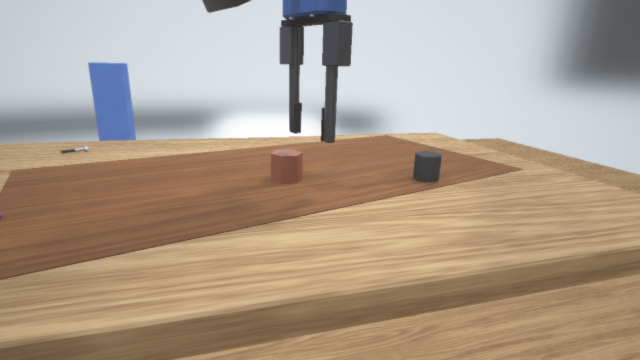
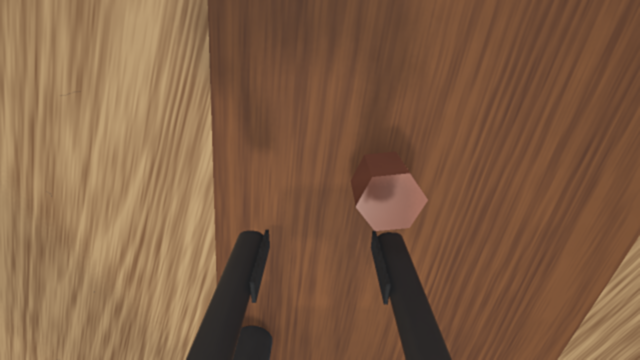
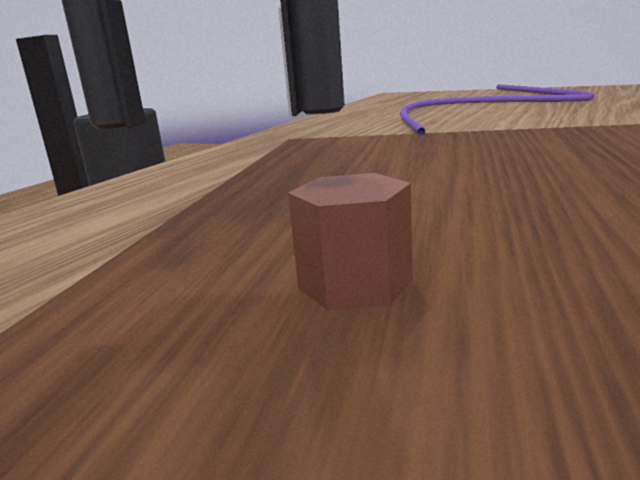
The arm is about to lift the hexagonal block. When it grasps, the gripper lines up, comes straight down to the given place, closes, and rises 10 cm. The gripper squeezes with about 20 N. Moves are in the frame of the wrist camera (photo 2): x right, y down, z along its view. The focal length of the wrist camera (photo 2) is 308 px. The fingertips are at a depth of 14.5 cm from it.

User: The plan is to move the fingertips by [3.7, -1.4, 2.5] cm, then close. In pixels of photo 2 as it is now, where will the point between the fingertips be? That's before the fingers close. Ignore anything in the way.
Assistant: [388, 204]

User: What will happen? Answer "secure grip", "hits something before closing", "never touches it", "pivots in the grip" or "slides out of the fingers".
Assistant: secure grip
